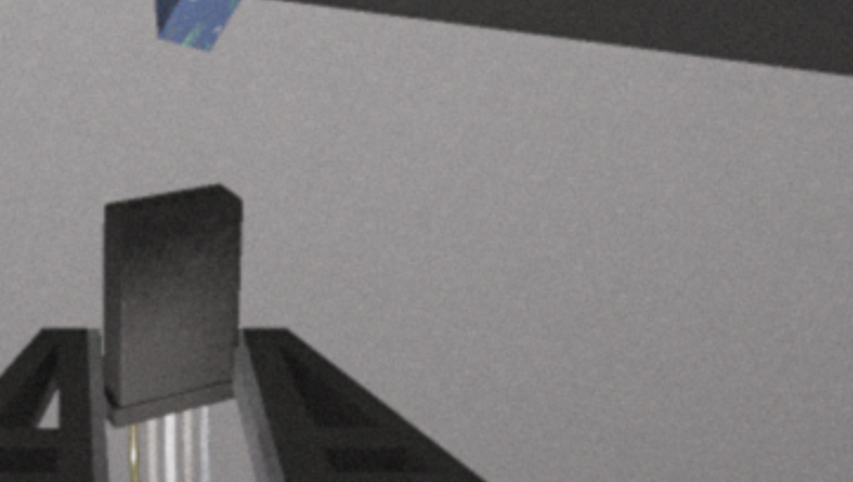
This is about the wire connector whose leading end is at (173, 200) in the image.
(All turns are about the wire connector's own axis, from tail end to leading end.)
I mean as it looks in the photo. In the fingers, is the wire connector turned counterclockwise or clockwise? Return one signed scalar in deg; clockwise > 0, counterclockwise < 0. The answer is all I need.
-23
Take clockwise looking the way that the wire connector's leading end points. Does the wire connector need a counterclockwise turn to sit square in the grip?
Yes
